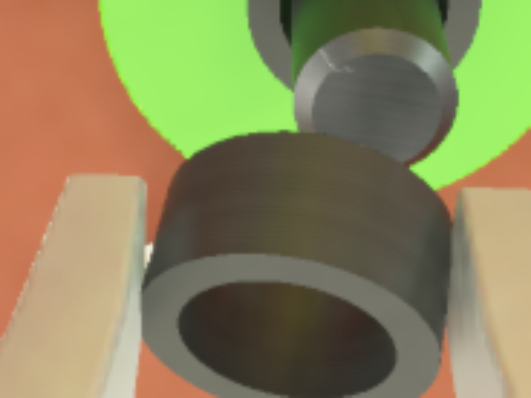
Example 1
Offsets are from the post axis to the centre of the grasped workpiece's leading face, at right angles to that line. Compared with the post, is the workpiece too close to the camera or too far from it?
Too far
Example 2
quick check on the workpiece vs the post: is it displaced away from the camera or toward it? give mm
away from the camera, 4.0 mm
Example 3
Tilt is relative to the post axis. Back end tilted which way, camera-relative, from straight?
Away from the camera.
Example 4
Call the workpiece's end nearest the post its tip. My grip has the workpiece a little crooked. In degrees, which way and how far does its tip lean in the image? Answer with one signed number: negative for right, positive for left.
-11°
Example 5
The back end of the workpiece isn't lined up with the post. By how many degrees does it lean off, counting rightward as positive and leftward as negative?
-11°
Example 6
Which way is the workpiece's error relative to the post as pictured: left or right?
Left
